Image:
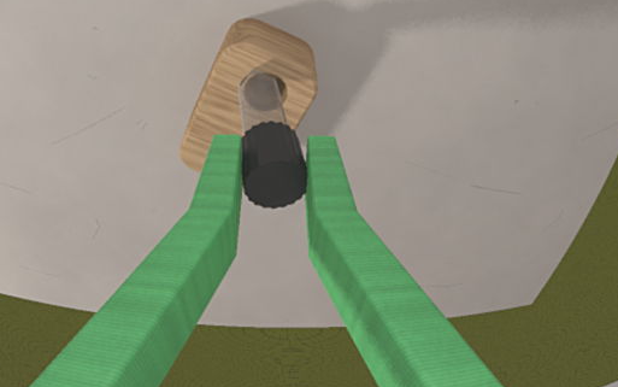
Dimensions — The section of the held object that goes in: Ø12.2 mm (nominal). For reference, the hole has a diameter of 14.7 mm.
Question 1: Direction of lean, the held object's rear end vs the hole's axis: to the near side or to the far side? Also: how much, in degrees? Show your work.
If it were straight, the held object would be seen about 27° from end-on
It's seen about 29° from end-on
Its rear end leans 29 - 27 = 2° to the far side, so its tip points to the near side
So: 2° to the far side

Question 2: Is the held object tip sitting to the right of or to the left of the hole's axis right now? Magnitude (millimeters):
4.4 mm left

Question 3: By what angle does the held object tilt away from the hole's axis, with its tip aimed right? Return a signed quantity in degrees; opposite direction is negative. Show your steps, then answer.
Tip at [254, 72]
50 mm back along its center line: [275, 177]
If it were straight, that would be at [240, 171]
The difference has a component of 35.5 px right
At about 4.37 px/mm, that's 35.5 / 4.37 = 8.1 mm
Its rear end leans asin(8.1 / 50) = 9° that way, so its tip points left
So: -9

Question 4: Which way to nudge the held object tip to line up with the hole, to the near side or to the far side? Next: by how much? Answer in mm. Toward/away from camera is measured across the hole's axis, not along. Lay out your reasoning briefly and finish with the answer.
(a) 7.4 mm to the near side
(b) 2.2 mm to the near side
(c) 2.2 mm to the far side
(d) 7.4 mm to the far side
Tip at [254, 72], hole at [265, 93]
Gap along the axis ≈ 0.4 mm
Pushed straight in, it lands at [255, 72]
Its miss has a component of 19.5 px to the near side
Scale that way ≈ 2.65 px/mm
Offset = 19.5 / 2.65 = 7.4 mm
So: d

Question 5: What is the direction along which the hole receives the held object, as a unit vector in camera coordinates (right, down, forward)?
[0.04, -0.52, 0.86]

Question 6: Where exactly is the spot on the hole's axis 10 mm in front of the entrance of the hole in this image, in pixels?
[264, 108]

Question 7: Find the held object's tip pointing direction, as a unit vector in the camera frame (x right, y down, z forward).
[-0.12, -0.55, 0.83]
